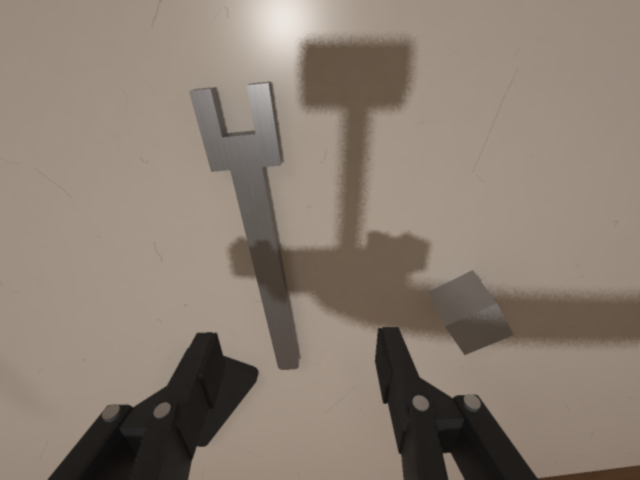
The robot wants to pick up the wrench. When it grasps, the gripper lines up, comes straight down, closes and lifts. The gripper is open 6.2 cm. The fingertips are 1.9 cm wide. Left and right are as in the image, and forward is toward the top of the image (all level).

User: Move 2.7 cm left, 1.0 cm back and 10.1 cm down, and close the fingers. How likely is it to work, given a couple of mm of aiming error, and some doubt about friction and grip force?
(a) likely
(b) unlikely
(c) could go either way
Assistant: a

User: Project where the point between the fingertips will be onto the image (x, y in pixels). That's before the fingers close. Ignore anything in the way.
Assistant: (267, 240)

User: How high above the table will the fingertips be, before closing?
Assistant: 0.5 cm

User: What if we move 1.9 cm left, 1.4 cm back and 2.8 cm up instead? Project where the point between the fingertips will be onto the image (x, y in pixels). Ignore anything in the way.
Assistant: (241, 440)

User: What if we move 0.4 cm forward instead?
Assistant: (298, 340)

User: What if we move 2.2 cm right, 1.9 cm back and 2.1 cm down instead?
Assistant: (346, 338)

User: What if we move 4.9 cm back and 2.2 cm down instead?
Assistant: (303, 374)

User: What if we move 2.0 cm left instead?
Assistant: (248, 347)

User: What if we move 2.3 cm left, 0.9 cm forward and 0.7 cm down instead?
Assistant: (242, 318)

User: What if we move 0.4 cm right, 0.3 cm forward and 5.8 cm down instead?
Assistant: (310, 259)

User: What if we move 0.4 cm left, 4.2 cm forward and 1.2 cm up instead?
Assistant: (279, 284)
